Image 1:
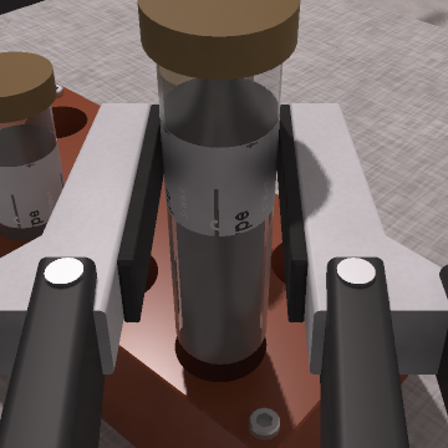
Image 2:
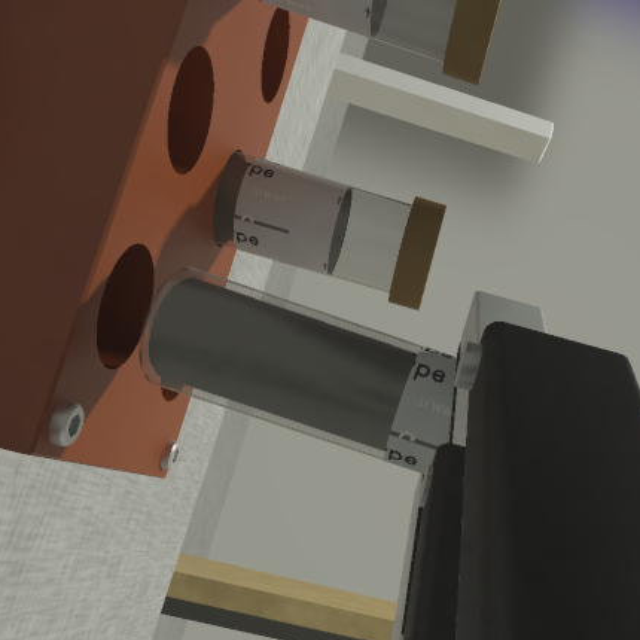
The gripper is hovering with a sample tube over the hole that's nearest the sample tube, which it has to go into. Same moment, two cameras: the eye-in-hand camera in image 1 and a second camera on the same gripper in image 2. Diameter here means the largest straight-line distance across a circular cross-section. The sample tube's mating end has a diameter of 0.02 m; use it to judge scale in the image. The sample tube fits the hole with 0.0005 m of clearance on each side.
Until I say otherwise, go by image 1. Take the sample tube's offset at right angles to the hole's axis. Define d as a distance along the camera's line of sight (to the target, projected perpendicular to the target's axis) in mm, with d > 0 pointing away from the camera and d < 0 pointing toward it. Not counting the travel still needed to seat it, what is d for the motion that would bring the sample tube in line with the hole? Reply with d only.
1.5
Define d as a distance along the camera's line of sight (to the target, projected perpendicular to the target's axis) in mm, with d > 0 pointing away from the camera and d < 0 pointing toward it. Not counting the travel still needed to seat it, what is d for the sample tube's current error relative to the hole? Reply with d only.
-1.5
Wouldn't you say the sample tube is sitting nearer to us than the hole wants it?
Yes
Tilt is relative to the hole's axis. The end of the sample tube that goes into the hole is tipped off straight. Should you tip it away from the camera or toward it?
toward
